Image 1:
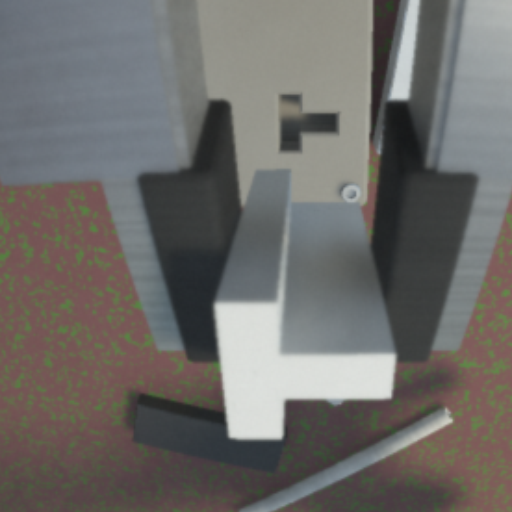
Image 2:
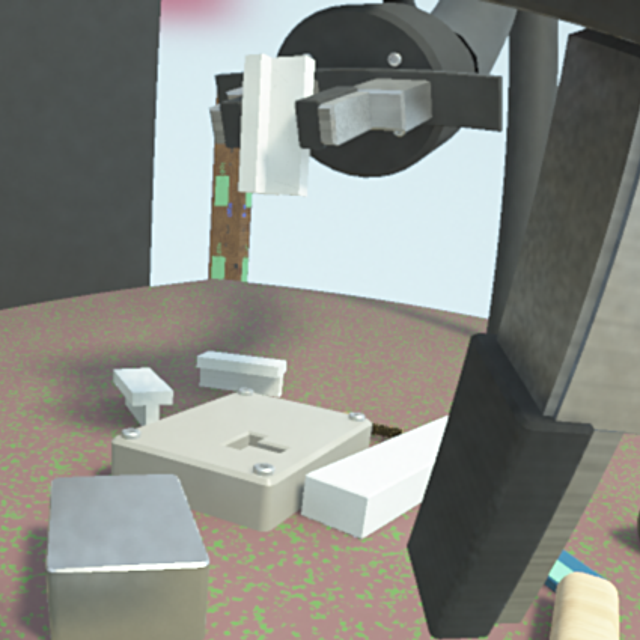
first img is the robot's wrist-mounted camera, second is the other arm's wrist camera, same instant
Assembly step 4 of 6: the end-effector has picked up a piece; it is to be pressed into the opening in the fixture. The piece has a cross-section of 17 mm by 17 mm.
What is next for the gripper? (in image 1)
It's lined up and straight, so guide it straight in.

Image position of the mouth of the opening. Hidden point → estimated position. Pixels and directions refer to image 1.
(307, 123)

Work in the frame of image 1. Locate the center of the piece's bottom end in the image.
(308, 217)

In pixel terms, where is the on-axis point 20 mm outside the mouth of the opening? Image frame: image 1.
(307, 137)

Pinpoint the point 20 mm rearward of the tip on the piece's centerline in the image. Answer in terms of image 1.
(308, 271)

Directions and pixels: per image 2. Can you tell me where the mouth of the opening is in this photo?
(259, 443)

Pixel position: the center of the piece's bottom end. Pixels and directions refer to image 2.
(277, 194)

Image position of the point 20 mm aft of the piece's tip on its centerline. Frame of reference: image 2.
(280, 130)

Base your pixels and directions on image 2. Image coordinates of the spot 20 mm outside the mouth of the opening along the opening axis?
(264, 384)

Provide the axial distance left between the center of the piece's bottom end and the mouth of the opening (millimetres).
80.6

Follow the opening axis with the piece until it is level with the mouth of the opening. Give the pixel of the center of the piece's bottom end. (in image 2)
(259, 443)

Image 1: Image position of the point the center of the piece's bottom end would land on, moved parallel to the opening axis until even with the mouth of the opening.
(308, 123)
